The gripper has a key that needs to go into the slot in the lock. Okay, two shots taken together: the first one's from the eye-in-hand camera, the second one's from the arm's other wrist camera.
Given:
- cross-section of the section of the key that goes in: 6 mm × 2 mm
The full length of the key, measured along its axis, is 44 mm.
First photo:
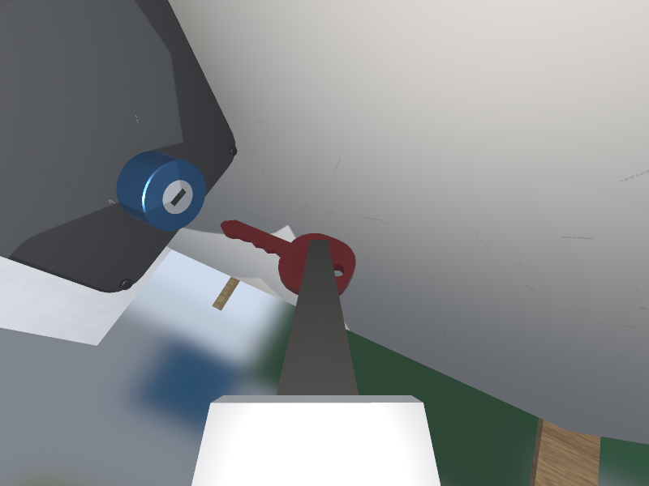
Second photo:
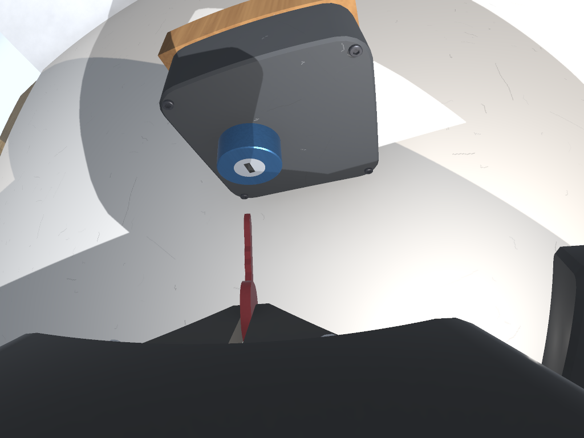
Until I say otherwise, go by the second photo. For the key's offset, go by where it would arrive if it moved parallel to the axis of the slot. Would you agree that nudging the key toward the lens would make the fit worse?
Yes
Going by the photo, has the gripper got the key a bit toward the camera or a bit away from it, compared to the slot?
A bit toward the camera, 2.8 mm.
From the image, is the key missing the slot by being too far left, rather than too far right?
Yes
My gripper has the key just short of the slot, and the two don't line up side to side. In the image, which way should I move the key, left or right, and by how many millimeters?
Right, 1.0 mm
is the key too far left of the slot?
yes
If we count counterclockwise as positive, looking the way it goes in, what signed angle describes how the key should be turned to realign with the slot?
15°
